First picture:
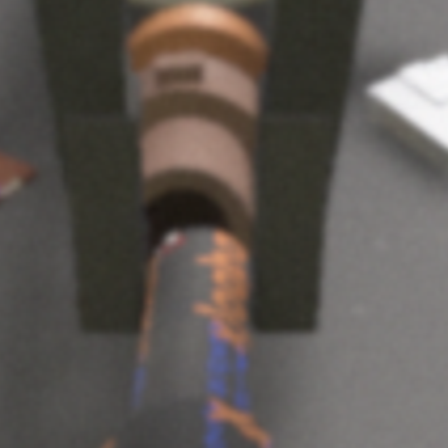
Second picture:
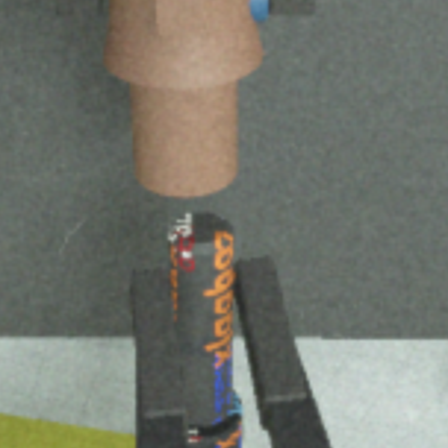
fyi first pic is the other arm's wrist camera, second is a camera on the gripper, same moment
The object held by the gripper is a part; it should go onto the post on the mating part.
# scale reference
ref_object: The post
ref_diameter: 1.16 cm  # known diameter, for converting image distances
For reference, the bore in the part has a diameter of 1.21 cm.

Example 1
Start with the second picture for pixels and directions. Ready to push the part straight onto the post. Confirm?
Not yet. Swing the part's rear end 2° closer to the camera, pivoting on its leading end. Move the part 2.6 mm right. Then slide it straight on.
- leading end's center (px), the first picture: (183, 233)
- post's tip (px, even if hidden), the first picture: (201, 270)
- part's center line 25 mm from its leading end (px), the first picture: (188, 172)
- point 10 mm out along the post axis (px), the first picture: (203, 236)
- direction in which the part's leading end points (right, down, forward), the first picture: [-0.02, 0.40, -0.92]
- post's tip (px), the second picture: (201, 227)
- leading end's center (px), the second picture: (185, 169)
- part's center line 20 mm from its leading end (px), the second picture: (183, 62)
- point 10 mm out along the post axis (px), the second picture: (201, 179)
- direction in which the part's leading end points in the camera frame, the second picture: [0.02, 0.94, 0.34]
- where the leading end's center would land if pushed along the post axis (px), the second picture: (186, 227)
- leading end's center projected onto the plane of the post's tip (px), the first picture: (179, 273)
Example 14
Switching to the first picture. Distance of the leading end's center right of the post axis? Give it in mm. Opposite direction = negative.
-2.5
